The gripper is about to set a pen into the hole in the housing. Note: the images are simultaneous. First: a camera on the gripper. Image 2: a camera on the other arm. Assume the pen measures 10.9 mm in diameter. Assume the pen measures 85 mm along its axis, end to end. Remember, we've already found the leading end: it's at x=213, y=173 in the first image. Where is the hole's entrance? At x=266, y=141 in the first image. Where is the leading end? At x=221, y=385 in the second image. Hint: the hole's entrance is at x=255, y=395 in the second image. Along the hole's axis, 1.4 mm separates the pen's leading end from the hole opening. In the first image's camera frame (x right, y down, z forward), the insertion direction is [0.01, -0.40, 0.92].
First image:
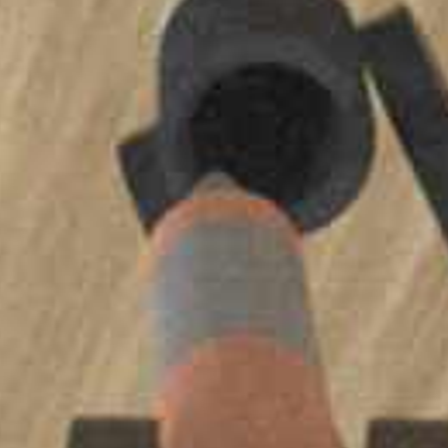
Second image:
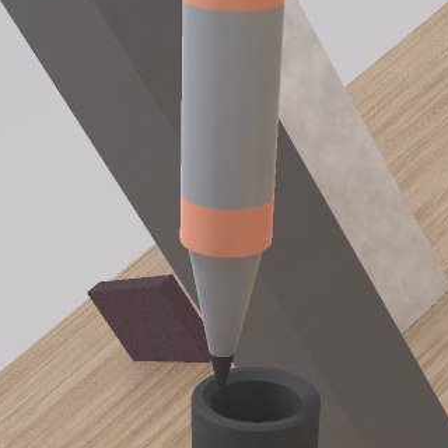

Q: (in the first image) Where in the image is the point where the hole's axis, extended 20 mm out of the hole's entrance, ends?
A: x=275, y=229
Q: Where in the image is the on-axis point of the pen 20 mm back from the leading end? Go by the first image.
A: x=224, y=264
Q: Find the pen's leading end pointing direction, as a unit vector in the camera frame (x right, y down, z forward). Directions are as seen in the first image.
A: [-0.01, -0.40, 0.92]
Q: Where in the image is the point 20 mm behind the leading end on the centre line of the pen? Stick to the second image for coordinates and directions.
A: x=225, y=239
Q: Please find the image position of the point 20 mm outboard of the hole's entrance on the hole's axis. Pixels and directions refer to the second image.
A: x=259, y=249
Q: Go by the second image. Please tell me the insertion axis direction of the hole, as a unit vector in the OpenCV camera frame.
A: [0.00, 0.85, 0.53]
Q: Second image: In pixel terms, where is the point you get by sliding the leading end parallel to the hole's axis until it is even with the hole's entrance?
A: x=220, y=395
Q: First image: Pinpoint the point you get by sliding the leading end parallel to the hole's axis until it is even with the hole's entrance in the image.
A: x=213, y=167
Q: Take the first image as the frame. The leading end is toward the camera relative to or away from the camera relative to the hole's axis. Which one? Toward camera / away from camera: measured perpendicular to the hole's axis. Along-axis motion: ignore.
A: Away
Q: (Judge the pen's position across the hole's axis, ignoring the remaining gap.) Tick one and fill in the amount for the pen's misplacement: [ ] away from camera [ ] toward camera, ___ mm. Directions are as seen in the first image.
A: Away from camera, 2 mm
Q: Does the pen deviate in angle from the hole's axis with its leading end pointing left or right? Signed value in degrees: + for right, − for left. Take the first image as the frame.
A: -1
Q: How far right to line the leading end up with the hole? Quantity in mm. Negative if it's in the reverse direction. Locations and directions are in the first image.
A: 4
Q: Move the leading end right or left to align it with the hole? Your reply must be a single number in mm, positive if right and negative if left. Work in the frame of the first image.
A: 4
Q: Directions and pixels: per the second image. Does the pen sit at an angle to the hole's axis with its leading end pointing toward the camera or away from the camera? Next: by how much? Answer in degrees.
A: 1° away
